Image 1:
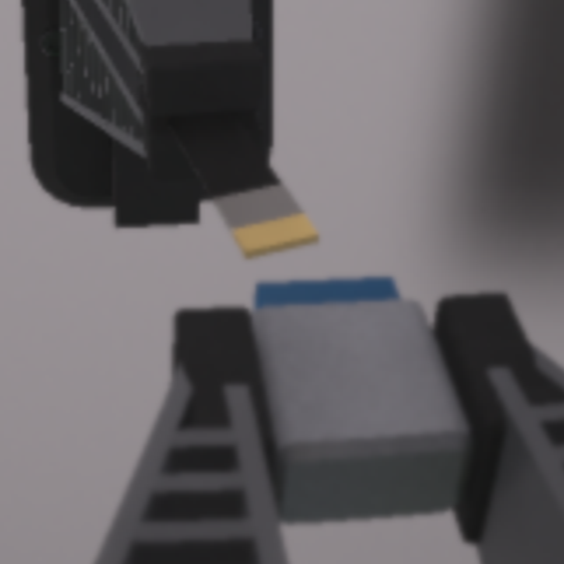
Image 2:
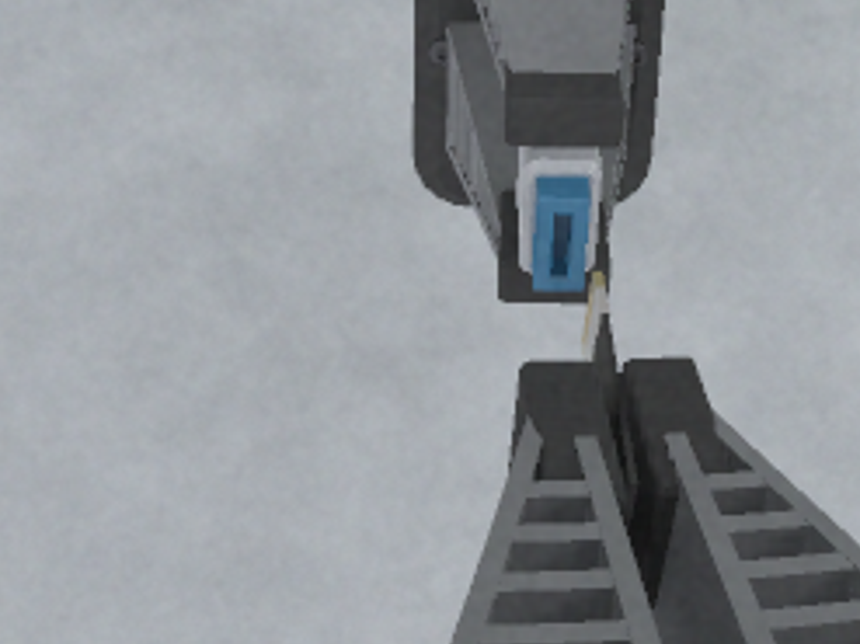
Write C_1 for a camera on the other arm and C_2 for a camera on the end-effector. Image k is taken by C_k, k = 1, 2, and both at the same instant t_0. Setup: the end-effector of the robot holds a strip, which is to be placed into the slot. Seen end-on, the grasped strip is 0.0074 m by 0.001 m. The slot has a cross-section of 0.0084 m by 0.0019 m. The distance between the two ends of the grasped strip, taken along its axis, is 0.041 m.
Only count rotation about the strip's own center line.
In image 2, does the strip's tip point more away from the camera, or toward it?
away

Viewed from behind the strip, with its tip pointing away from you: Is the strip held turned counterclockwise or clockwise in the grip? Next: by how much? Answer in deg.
4° clockwise

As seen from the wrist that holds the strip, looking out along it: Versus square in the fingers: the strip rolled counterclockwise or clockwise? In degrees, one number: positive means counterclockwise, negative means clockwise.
-4

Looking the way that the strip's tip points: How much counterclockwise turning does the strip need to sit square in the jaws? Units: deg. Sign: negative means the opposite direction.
4
